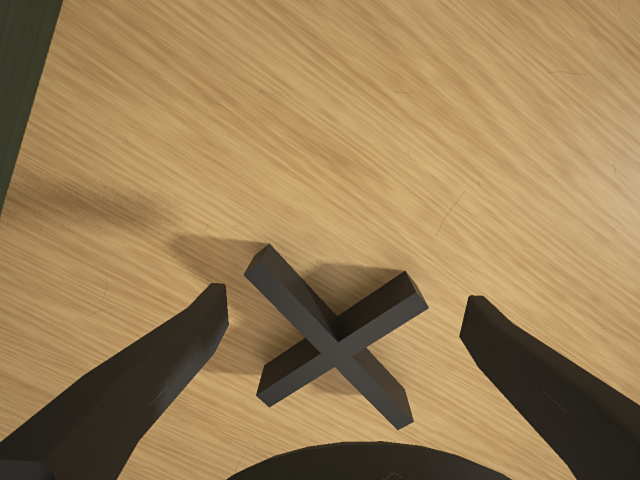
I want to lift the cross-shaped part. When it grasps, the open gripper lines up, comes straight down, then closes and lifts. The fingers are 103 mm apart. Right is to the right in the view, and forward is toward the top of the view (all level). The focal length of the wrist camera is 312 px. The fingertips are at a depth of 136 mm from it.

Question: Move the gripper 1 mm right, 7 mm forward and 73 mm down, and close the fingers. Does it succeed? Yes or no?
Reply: No
